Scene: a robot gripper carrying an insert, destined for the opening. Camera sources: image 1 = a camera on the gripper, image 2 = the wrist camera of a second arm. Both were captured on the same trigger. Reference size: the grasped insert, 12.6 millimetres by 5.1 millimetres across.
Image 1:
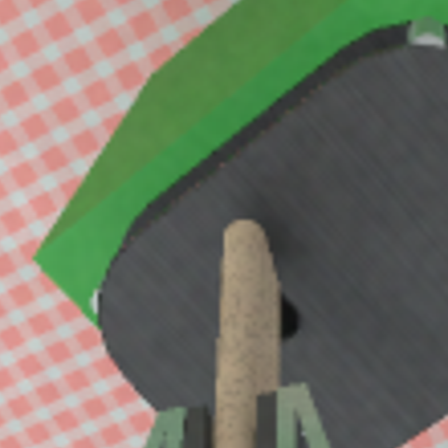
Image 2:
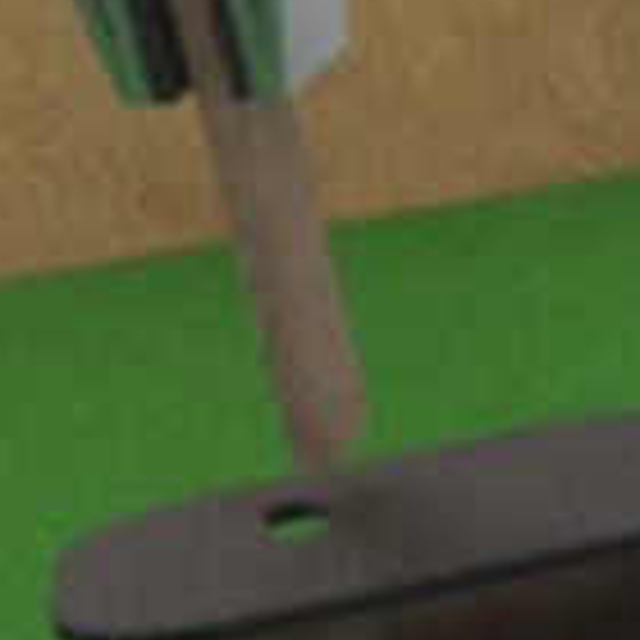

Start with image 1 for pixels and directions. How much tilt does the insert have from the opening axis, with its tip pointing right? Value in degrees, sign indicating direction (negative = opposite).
-7
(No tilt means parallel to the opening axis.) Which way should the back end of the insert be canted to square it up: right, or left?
It should be canted left.
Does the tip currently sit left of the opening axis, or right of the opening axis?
left
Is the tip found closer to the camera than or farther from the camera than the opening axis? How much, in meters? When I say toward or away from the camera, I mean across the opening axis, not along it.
closer, 0.0081 m
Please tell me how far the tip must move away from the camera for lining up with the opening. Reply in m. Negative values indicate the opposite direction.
0.0081
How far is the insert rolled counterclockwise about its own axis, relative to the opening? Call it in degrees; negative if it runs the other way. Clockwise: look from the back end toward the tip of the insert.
-27
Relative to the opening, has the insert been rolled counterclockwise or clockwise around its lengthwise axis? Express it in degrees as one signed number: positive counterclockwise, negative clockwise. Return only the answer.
-27
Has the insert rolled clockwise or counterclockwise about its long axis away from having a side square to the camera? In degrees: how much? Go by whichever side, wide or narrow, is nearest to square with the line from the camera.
counterclockwise, 15°
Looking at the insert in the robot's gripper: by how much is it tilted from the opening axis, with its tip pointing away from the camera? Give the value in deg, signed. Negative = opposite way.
-8
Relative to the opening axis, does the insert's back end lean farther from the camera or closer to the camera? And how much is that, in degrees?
farther, 8°
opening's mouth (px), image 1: (261,304)
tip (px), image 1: (251,260)
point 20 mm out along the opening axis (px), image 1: (245,373)
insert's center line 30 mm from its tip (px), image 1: (249,405)
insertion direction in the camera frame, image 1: [0.11, -0.40, 0.91]
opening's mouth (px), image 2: (295,517)
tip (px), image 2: (330,439)
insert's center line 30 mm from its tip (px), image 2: (258,150)
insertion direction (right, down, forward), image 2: [0.14, 0.94, 0.30]
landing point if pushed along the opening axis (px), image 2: (341,489)
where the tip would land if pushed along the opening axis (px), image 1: (255,245)
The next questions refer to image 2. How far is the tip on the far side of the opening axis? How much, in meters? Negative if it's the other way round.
0.0070
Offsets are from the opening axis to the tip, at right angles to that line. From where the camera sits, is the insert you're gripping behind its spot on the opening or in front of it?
Behind
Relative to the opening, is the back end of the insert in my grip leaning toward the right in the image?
No
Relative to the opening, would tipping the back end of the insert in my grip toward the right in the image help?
Yes
